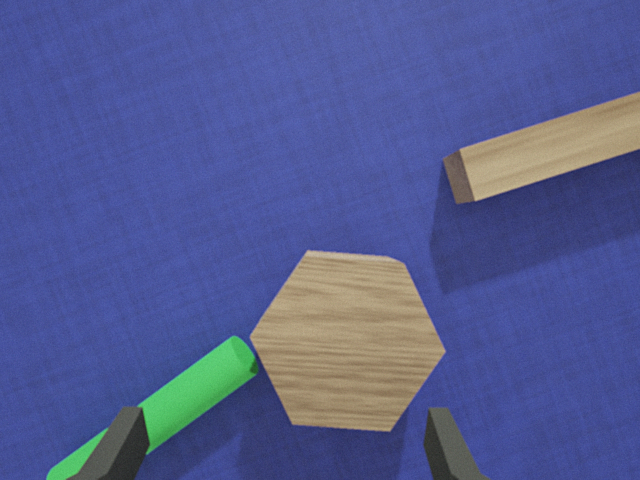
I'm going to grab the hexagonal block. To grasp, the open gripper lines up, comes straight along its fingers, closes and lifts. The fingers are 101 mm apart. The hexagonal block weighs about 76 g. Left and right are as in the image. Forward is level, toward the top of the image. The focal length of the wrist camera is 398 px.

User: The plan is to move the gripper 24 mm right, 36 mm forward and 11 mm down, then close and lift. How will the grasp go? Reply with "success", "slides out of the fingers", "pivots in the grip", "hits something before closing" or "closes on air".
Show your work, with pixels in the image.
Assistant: Open fingertips: [220, 319] and [481, 321]
Their height above the table: 32 mm
Way in: clear.
The fingers overlap it by 6 mm from their tips.
Width at the pads: 73 mm
Once gripped, the pads press on it about 15° from head-on.
Weight: about 76 g
Center of mass: [344, 332]
The pads can hold that.
Answer: success
